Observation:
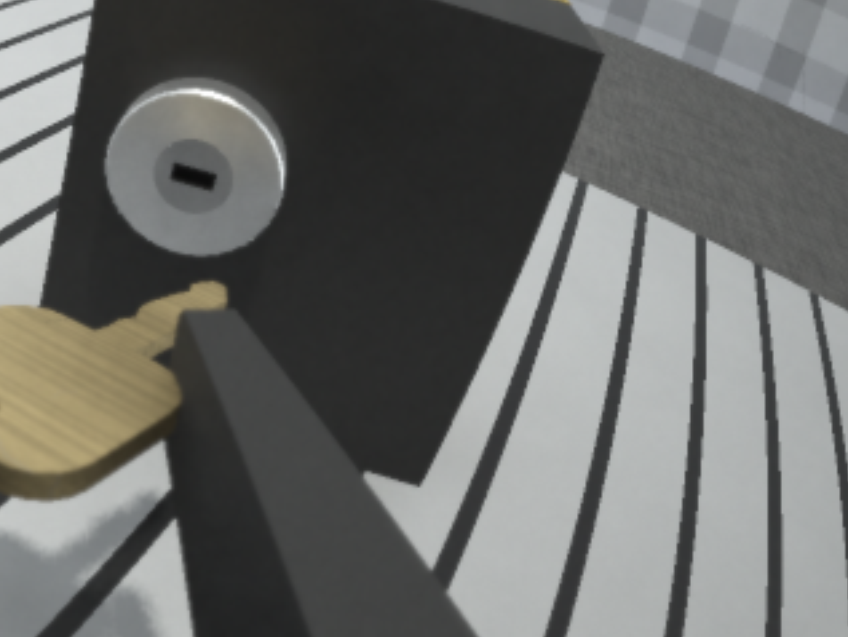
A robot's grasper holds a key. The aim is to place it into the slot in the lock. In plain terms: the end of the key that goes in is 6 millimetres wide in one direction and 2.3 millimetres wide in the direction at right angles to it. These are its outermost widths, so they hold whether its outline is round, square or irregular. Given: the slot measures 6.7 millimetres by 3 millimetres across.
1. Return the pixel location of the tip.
[217, 291]
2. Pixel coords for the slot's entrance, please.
[193, 176]
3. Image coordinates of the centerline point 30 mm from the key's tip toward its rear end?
[70, 371]
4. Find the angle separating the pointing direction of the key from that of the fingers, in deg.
47 degrees
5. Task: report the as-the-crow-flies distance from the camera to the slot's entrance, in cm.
15.6 cm
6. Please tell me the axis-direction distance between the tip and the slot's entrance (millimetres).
25 mm
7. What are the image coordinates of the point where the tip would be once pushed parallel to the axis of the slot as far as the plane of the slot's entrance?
[241, 206]
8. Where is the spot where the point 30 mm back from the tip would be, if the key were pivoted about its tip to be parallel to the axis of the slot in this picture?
[175, 435]
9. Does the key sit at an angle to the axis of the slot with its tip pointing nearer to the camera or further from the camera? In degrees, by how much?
further, 2 degrees
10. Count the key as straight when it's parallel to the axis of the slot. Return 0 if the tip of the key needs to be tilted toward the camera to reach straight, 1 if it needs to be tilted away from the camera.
0
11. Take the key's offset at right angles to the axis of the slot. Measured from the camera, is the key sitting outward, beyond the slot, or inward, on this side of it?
Outward
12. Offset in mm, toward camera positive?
-2 mm
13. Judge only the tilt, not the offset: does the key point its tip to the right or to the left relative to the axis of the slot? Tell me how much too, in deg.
right, 25 degrees
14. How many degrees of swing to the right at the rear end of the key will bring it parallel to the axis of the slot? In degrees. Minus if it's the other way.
25
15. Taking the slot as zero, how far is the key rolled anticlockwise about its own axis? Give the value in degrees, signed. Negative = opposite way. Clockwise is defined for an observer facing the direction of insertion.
5
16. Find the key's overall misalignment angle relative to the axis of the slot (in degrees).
25 degrees
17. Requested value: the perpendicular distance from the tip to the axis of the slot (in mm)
8 mm
